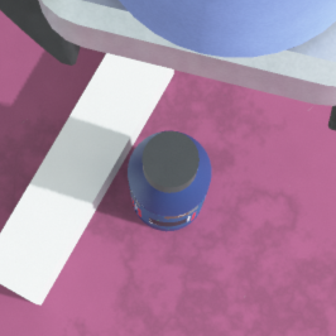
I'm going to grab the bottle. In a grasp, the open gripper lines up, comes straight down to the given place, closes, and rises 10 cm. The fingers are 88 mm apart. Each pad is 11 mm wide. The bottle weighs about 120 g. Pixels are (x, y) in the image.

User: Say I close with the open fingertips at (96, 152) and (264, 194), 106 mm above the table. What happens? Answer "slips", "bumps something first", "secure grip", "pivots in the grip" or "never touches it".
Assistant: secure grip
